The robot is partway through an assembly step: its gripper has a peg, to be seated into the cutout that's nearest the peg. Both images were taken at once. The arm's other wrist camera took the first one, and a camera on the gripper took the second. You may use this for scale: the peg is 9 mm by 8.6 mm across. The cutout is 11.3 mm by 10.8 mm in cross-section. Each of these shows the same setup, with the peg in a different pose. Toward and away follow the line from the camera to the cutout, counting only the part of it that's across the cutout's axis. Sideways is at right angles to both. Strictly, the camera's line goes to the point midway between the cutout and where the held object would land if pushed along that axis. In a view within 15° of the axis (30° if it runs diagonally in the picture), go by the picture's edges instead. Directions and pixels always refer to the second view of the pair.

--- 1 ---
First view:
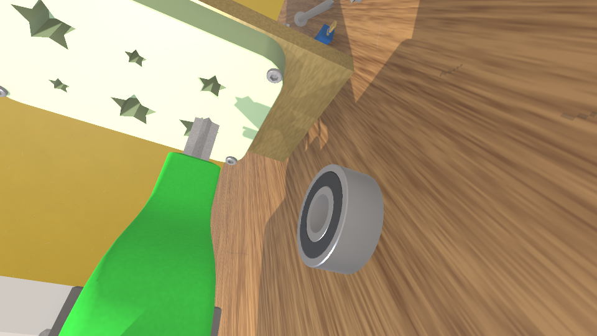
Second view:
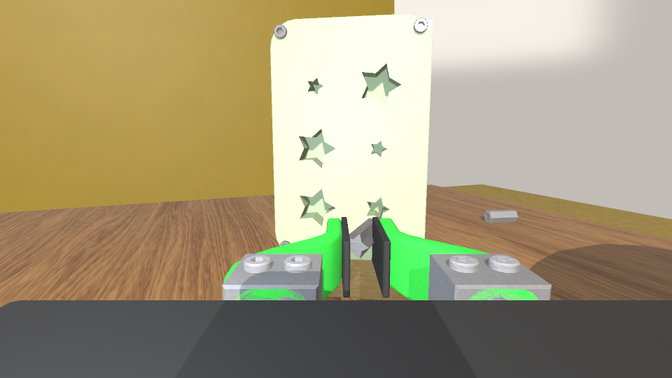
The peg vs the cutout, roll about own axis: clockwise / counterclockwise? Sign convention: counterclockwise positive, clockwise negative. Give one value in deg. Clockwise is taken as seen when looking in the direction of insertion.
0
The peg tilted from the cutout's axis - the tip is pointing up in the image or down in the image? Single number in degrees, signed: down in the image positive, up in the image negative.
1
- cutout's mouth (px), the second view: (377, 209)
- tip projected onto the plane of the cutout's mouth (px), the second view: (378, 214)
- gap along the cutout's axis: 19.8 mm

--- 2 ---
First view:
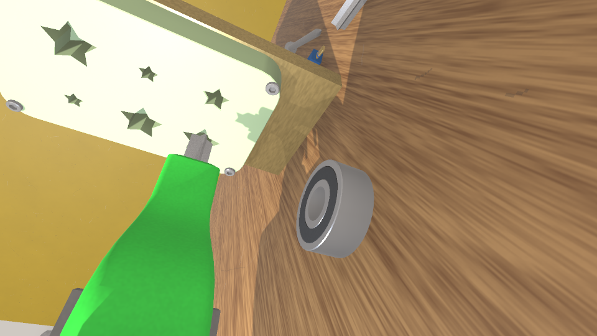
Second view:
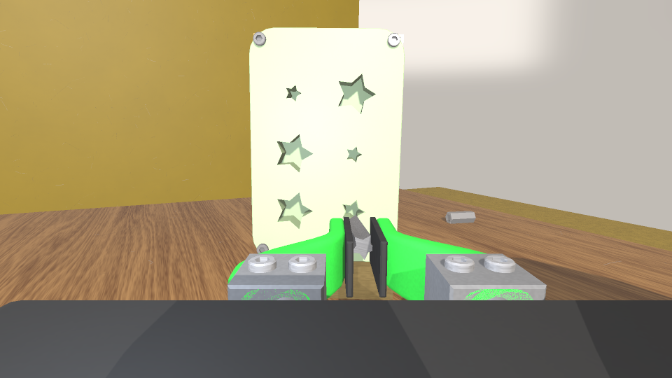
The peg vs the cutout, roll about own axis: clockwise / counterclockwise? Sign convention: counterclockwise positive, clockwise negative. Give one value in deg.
-12
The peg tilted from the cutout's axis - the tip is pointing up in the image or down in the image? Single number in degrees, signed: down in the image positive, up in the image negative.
0
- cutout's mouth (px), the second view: (352, 212)
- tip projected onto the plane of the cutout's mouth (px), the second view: (349, 211)
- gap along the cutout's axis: 26.1 mm

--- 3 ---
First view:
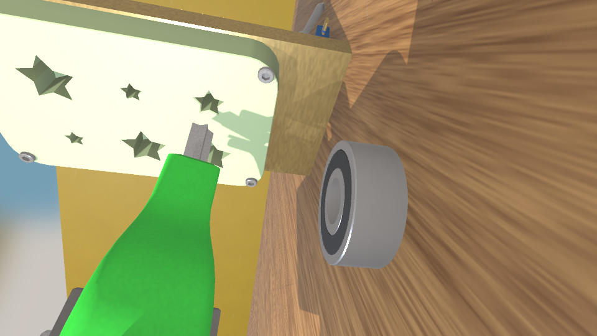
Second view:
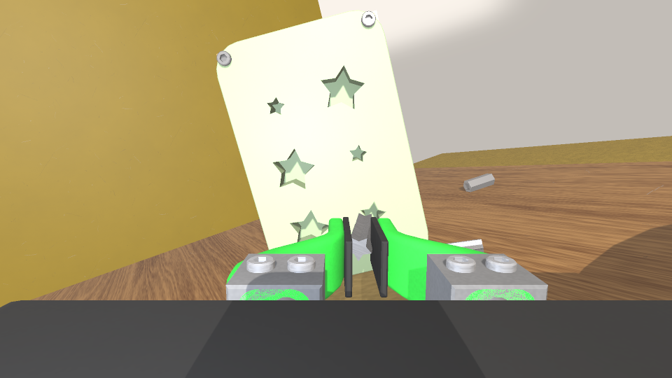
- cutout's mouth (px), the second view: (373, 215)
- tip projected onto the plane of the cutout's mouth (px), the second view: (363, 215)
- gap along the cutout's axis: 10.8 mm
